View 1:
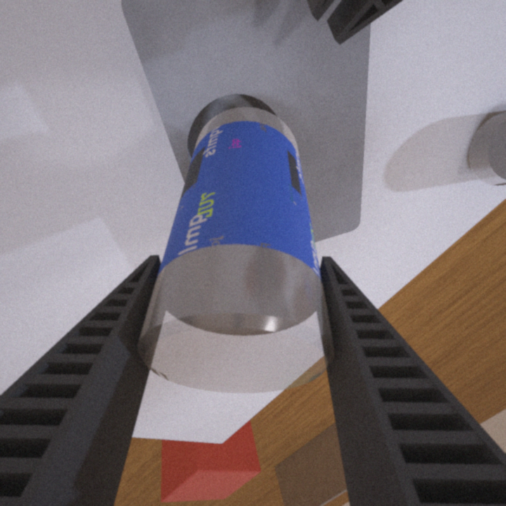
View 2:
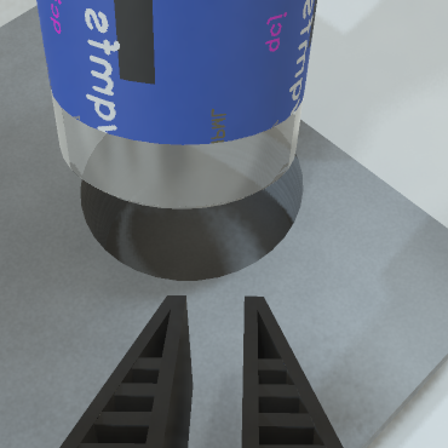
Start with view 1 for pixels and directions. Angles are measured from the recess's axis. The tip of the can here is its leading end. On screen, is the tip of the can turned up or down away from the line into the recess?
up
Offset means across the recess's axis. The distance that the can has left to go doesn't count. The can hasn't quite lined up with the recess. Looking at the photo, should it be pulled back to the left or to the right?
It should be pulled back to the left.
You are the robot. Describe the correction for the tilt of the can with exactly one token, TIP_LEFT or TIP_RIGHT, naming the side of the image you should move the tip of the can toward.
TIP_LEFT
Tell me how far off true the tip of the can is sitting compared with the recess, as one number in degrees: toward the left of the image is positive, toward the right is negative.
-14°
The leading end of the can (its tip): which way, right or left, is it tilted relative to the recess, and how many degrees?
Right, 14°
